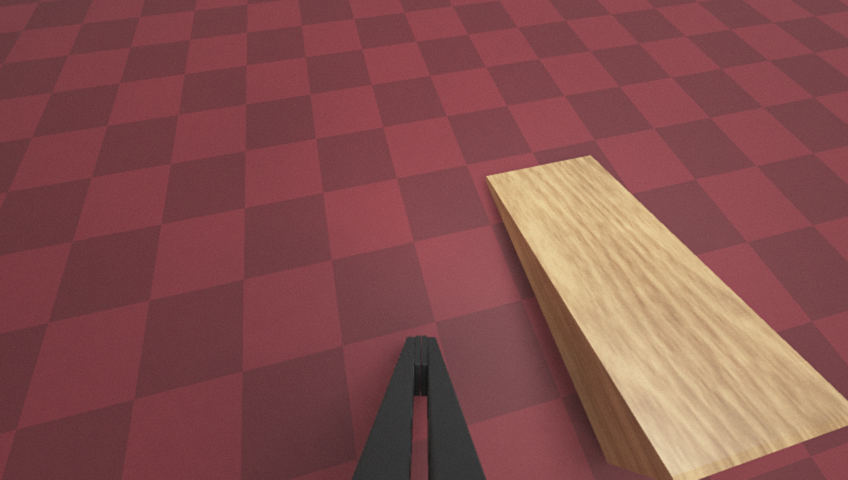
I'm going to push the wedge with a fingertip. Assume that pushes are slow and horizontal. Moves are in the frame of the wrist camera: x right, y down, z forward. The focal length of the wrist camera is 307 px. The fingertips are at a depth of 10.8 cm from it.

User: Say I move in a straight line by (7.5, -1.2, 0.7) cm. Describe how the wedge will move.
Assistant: It slides along with almost no turn.

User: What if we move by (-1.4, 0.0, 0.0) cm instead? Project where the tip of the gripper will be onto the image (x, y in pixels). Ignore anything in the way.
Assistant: (380, 349)

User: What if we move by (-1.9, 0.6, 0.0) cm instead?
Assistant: (367, 366)
